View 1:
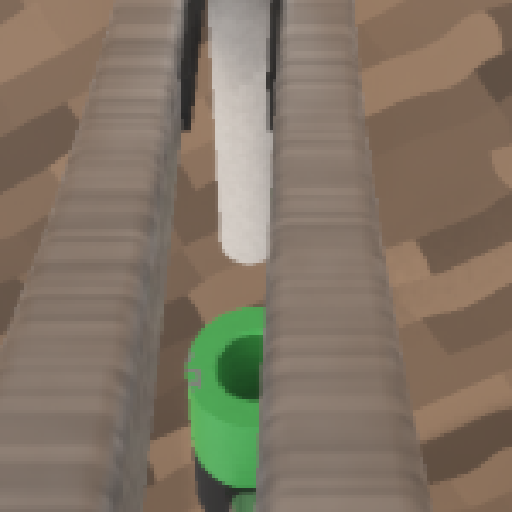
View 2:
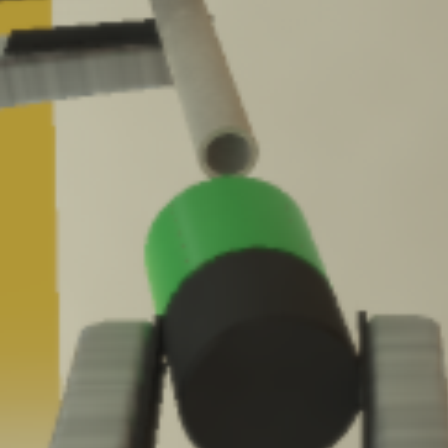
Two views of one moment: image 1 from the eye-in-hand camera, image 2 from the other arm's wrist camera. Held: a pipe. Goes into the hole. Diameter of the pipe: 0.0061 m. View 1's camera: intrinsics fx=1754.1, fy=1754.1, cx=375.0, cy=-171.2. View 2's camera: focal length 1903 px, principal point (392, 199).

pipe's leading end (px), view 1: (250, 239)
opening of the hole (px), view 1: (255, 365)
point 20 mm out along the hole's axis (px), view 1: (250, 253)
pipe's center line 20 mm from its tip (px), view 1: (245, 112)
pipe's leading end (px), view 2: (228, 154)
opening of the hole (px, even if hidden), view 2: (228, 250)
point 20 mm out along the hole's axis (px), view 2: (197, 151)
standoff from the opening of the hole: 18.6 mm
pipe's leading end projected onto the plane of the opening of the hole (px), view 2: (259, 246)
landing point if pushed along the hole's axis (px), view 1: (254, 342)
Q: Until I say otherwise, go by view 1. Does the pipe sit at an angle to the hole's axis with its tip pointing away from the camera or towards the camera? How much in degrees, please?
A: 0 degrees
